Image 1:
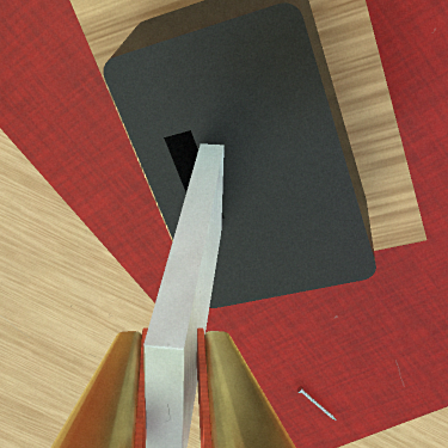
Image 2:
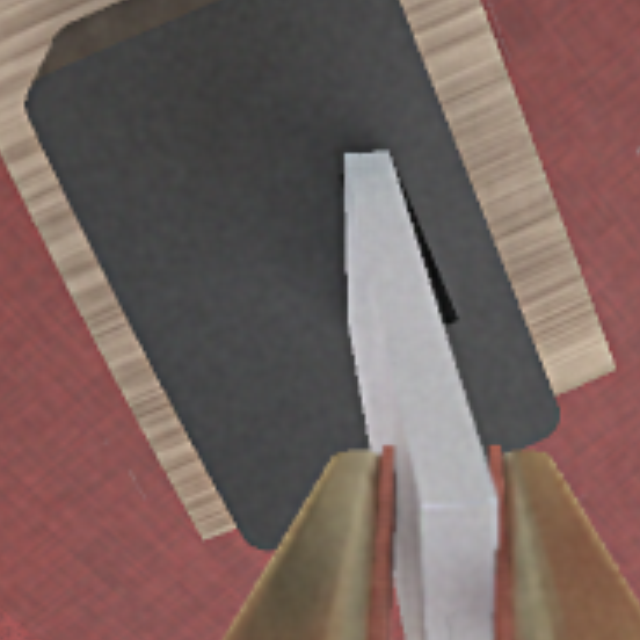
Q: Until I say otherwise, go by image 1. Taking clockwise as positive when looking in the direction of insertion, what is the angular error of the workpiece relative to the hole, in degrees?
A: 20.3°
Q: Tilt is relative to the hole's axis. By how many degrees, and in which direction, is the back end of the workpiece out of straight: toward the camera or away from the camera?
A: 3.5°, toward the camera
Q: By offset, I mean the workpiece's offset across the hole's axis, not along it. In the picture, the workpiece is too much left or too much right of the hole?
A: Too much right
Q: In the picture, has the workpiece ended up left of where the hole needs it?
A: No
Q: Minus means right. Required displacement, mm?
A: 5.1 mm
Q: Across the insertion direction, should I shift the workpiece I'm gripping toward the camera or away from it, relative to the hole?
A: I should shift it toward the camera.
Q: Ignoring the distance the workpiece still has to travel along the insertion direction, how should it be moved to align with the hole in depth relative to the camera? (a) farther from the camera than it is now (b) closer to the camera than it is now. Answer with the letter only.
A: b
